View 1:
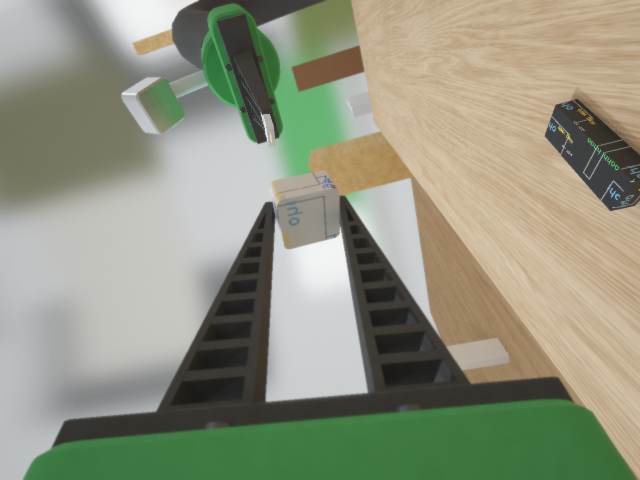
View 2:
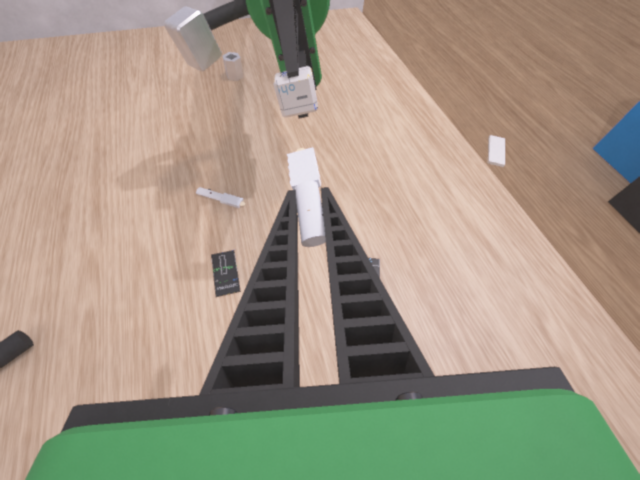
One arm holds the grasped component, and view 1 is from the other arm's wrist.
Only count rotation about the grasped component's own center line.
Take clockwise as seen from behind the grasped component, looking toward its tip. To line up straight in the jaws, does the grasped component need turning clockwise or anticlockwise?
clockwise
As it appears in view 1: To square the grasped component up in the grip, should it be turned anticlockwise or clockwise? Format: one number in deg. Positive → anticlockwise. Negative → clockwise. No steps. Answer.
9
